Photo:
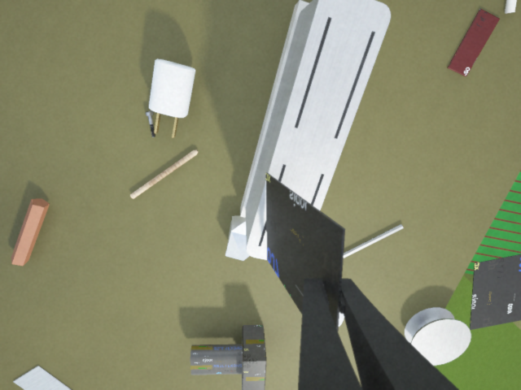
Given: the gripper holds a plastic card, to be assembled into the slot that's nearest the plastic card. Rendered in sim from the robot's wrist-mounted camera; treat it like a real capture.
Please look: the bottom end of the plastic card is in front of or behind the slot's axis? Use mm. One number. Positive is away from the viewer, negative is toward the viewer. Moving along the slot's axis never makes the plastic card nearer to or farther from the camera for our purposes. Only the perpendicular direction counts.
4.0
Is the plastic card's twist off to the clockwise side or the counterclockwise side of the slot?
counterclockwise
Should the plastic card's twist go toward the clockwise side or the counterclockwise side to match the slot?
clockwise
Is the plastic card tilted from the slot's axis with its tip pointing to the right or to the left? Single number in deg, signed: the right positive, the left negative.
-13
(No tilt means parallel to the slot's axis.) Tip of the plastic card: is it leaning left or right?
Left.
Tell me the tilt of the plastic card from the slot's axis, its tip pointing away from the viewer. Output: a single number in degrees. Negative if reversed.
3
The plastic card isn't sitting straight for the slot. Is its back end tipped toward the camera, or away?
Toward
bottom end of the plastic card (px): [266, 217]
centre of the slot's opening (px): [271, 207]
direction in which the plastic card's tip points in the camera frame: [-0.27, -0.27, 0.92]
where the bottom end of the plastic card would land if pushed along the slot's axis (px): [266, 214]
